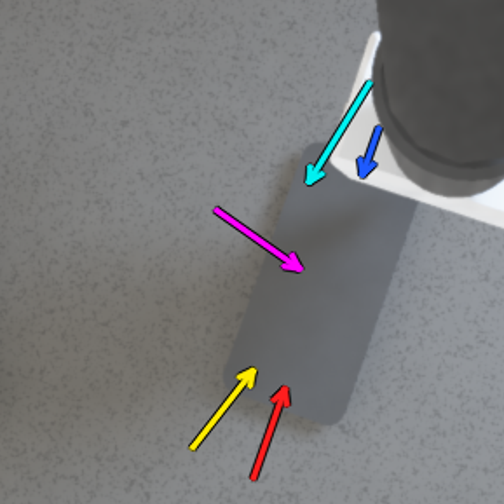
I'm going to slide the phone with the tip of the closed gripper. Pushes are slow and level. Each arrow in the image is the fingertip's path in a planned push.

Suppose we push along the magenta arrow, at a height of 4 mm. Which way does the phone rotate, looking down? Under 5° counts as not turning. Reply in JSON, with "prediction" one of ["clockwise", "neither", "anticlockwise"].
{"prediction": "neither"}

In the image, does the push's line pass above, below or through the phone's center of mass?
Through it

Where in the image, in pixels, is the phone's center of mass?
(324, 281)

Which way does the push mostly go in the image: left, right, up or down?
right
